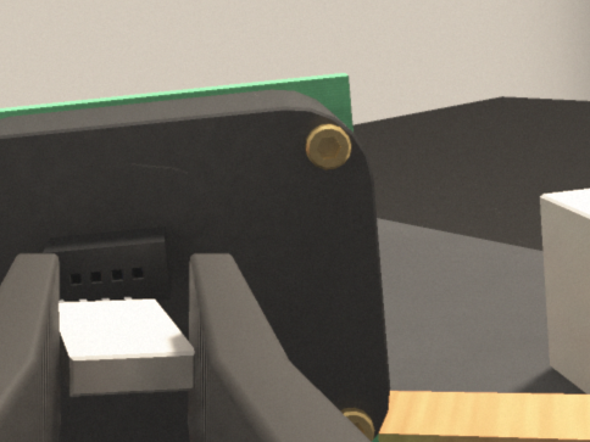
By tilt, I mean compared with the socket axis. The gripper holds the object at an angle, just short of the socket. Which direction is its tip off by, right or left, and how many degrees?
Left, 10 degrees
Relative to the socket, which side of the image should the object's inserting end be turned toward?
Right
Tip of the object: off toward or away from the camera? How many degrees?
Away, 6°
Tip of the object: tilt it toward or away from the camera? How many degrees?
Toward, 6°
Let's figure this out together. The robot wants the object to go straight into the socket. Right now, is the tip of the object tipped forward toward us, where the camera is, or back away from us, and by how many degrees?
Back away from us, 6 degrees.
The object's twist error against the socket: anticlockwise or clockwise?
The twist error is clockwise.
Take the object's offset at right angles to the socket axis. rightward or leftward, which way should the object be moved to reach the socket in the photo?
rightward
